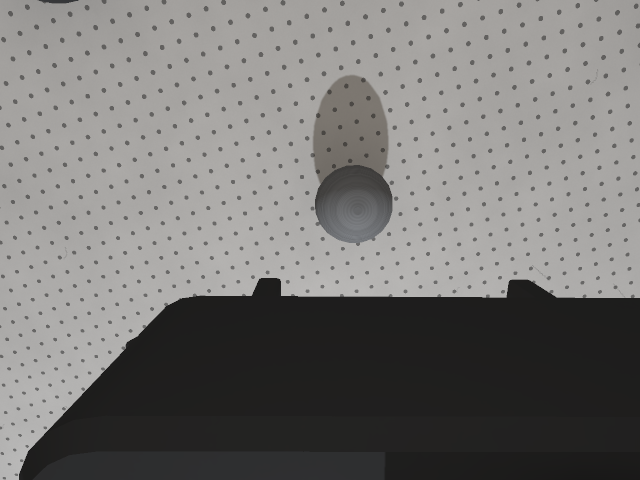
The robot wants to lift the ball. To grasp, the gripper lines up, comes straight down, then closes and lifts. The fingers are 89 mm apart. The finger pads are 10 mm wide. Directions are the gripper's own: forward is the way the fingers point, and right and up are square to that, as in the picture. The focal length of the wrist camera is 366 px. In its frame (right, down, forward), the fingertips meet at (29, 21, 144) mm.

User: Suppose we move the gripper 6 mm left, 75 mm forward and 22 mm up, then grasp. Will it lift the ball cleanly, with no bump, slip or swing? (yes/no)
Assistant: no

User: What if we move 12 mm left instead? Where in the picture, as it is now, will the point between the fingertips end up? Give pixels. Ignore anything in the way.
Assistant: (362, 293)

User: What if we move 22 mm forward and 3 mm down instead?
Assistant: (383, 280)

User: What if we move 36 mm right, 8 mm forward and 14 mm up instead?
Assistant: (479, 253)

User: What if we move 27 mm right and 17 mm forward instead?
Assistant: (446, 278)

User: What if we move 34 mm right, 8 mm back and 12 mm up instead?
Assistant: (492, 271)

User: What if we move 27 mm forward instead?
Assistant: (382, 271)

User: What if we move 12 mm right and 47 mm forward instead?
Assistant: (398, 258)

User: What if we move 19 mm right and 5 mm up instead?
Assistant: (443, 282)
